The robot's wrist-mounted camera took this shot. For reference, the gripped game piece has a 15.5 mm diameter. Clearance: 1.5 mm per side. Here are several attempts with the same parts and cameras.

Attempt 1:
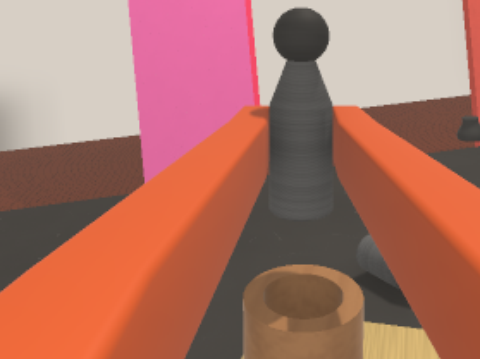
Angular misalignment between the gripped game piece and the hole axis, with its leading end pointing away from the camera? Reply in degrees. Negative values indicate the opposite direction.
-1
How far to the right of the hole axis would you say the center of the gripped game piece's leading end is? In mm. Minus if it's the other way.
-0.4

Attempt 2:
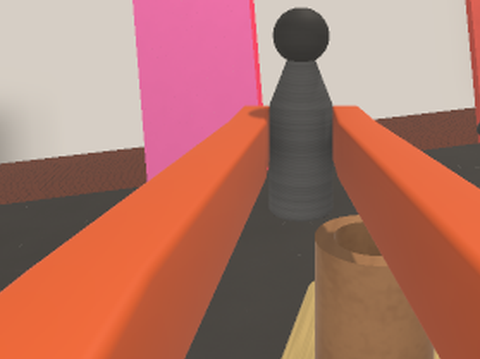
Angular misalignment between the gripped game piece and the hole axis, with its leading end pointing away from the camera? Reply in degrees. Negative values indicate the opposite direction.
0
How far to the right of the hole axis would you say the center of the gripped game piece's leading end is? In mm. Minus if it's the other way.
-17.2

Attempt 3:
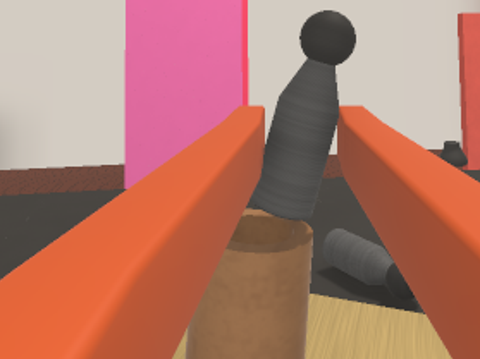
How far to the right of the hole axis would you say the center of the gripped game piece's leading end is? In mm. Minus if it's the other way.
5.8

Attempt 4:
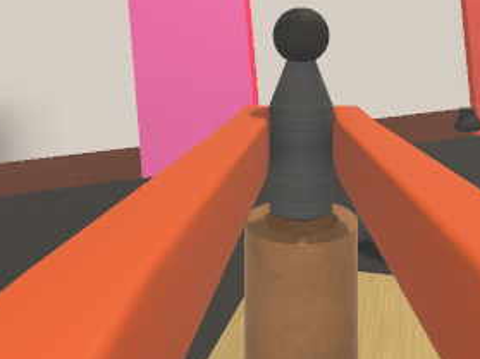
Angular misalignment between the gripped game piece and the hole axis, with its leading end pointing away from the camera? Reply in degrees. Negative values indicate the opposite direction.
0
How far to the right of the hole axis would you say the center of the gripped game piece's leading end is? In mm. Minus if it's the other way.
0.0

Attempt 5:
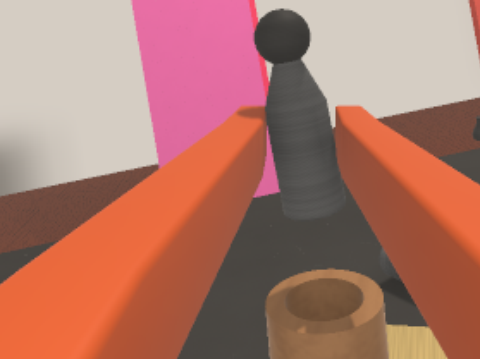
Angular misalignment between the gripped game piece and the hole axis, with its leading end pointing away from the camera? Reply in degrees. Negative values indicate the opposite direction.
0
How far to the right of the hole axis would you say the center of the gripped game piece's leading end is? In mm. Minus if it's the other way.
-0.2

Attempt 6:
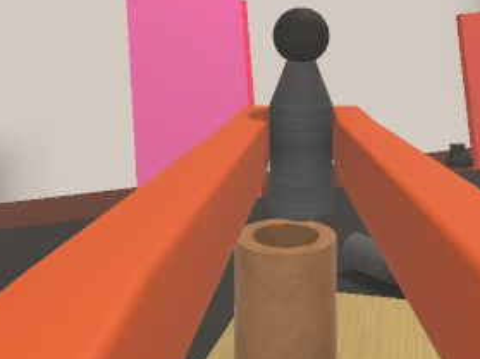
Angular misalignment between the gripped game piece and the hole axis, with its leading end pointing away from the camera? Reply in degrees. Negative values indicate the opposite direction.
4
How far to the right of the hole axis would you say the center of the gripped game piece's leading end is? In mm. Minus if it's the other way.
3.9

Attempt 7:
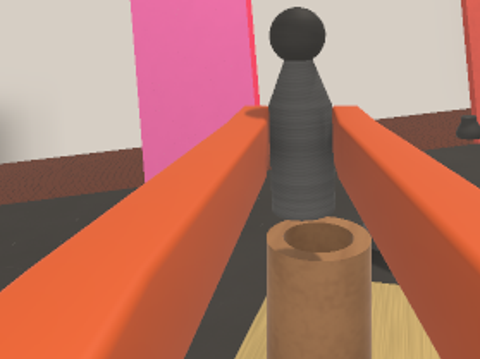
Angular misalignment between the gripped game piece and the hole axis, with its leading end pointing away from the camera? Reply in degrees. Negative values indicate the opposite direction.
-1
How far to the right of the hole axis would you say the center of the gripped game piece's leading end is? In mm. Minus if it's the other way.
-3.7

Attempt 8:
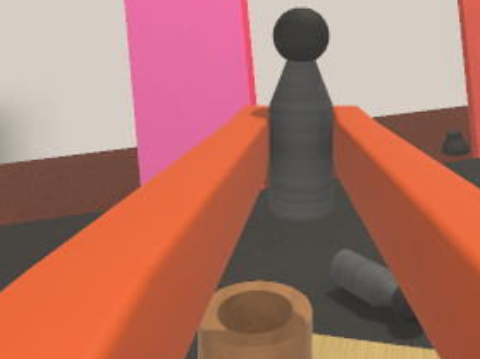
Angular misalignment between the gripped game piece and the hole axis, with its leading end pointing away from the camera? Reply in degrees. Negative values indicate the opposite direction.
0
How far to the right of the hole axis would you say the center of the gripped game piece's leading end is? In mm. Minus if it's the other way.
11.3
